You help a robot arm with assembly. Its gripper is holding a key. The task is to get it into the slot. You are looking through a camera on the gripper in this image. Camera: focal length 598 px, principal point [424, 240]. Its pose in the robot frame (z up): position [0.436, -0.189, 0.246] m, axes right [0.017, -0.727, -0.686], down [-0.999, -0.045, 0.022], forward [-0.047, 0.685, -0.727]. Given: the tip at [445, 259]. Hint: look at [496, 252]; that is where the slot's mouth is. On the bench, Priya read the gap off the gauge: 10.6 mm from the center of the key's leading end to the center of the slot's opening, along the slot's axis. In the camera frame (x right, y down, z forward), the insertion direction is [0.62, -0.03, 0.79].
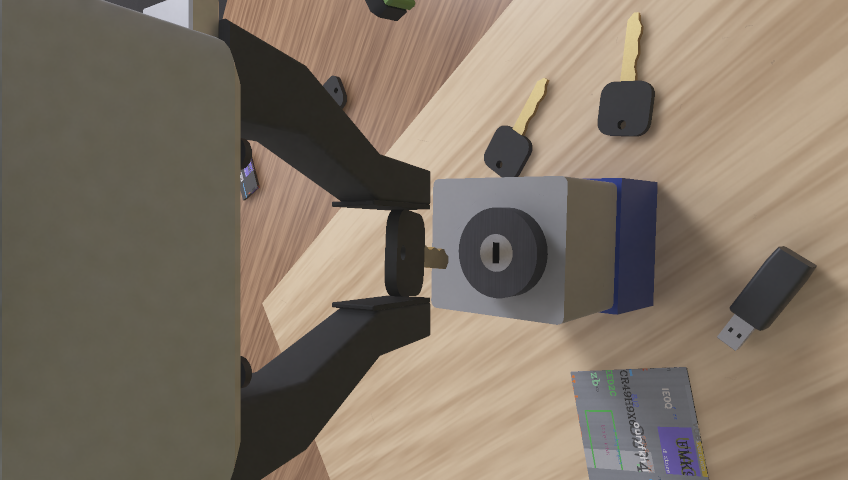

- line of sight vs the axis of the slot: 31°
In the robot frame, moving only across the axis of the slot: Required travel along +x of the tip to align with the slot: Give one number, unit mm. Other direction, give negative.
2.4
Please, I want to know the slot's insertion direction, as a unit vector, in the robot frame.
[0.00, 0.09, -1.00]
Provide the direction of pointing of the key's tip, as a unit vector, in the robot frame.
[-0.11, 0.43, -0.90]
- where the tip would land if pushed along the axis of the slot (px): [463, 257]
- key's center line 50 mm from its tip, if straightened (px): [337, 268]
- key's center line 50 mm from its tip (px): [393, 251]
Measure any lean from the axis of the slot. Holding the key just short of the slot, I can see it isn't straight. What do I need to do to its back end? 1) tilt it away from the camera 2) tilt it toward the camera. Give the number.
1
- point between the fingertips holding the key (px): [410, 253]
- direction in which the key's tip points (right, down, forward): [0.30, 0.07, 0.95]
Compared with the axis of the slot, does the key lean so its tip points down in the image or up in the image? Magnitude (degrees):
down, 3°
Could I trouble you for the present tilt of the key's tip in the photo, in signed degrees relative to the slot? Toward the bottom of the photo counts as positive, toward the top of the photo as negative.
+3°
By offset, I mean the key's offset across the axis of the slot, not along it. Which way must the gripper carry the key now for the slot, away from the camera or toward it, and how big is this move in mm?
Toward the camera, 13.6 mm.
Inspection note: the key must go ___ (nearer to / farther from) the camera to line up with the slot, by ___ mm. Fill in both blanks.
Nearer to, 13.6 mm
